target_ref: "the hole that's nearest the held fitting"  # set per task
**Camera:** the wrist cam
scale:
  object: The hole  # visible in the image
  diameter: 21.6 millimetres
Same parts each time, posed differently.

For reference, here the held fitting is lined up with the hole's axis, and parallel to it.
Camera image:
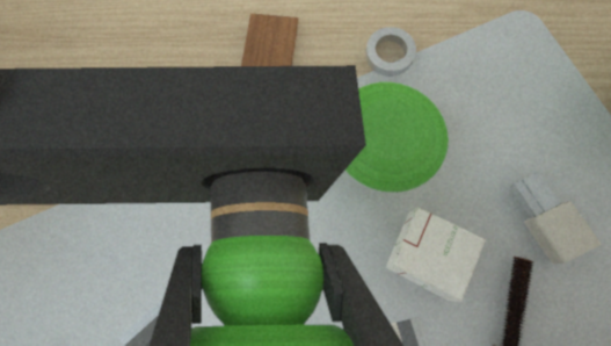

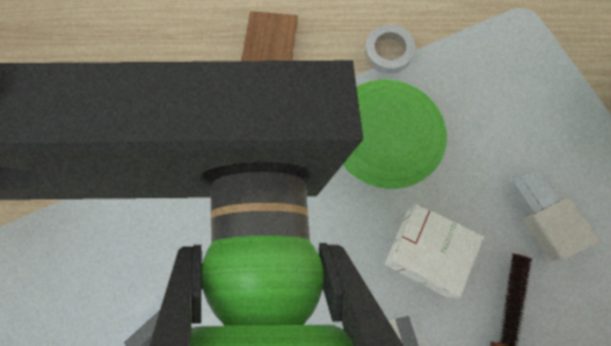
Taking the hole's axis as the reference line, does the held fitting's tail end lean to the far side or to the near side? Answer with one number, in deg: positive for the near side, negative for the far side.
0

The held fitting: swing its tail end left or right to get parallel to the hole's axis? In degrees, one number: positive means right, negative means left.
0

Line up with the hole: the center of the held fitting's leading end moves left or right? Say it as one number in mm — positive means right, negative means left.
-0.4
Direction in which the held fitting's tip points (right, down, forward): [-0.01, -0.91, 0.42]
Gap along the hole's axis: 1.2 mm

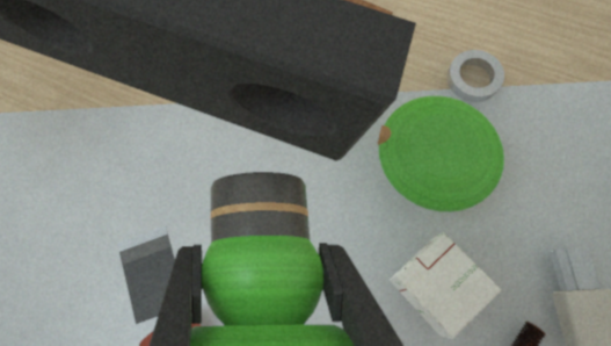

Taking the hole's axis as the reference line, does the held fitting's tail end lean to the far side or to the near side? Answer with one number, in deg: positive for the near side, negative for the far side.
2

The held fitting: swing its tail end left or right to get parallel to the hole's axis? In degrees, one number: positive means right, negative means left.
-21
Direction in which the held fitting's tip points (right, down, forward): [-0.01, -0.90, 0.43]
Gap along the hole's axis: 14.0 mm

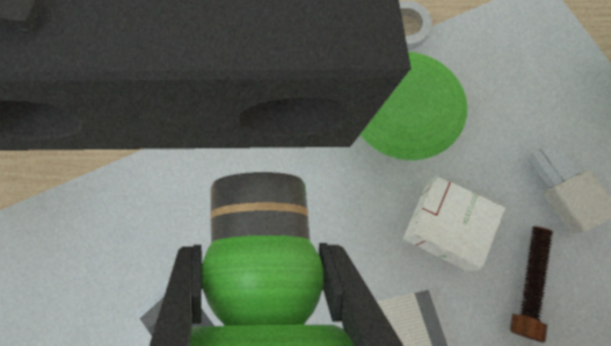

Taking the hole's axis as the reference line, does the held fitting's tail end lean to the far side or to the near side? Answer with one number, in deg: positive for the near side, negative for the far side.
0

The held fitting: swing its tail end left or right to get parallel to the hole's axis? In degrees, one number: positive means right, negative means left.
0

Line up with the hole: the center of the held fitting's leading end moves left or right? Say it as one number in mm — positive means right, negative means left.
7.9
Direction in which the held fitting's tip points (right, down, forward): [-0.01, -0.90, 0.43]
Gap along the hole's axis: 11.1 mm

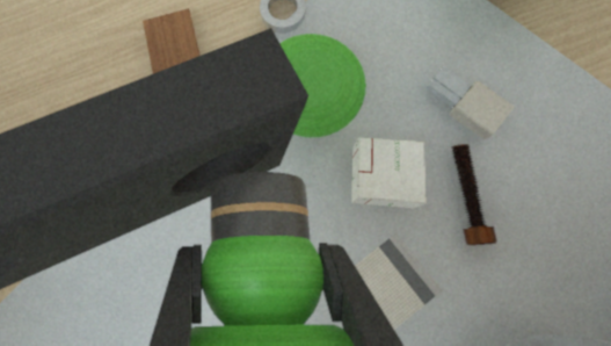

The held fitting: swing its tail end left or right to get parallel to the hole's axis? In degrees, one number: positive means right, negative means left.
23

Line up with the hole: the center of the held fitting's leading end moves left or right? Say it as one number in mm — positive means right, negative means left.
-5.4
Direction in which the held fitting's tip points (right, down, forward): [-0.01, -0.90, 0.43]
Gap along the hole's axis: 5.3 mm
